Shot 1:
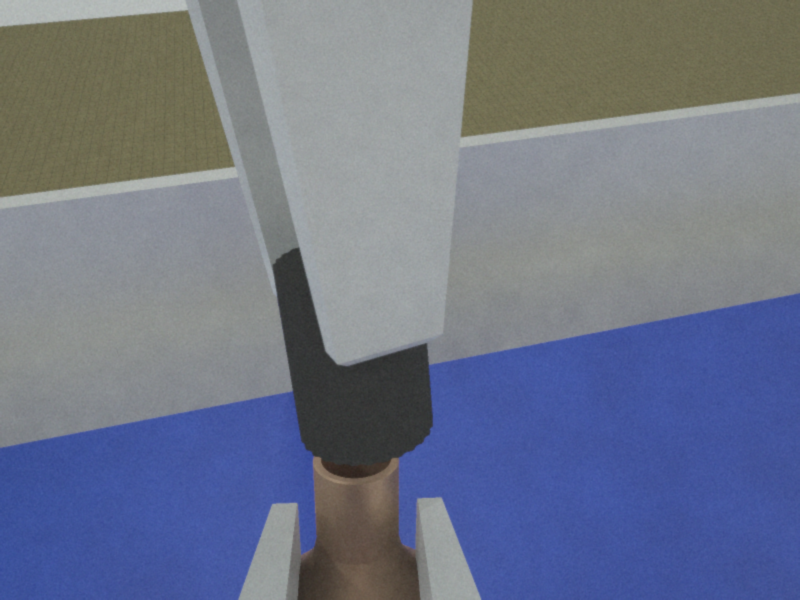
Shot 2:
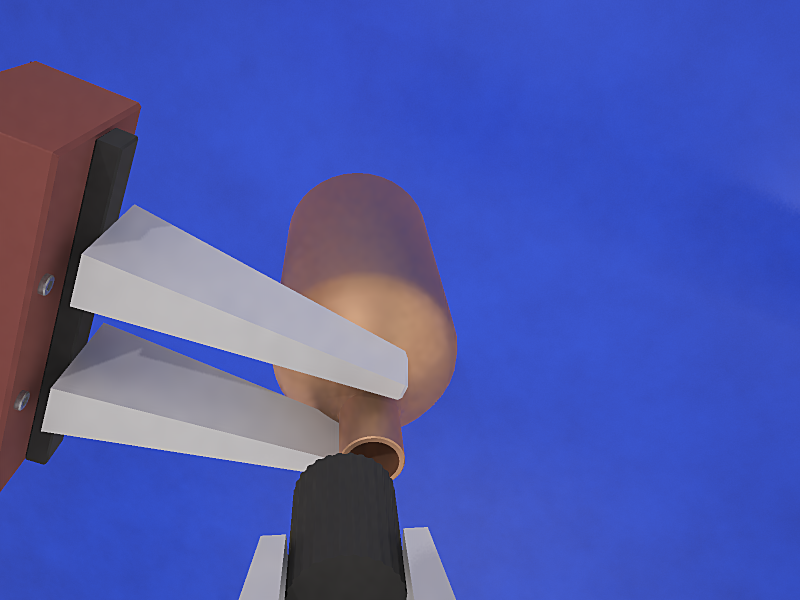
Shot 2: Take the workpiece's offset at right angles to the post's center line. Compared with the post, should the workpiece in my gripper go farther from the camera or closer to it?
It should go farther from the camera.
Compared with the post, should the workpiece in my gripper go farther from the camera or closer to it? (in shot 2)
It should go farther from the camera.
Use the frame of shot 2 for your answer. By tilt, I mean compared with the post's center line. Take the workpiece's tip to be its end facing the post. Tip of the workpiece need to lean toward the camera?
Yes
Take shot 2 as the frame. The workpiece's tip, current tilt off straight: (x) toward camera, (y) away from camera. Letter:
y
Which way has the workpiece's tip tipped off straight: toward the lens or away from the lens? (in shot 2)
Away from the lens, by 6°.
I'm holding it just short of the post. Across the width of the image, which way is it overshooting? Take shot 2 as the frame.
To the left.
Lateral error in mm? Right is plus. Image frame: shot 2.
-7 mm
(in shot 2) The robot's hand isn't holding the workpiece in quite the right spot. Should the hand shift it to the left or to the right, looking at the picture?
It should shift it to the right.
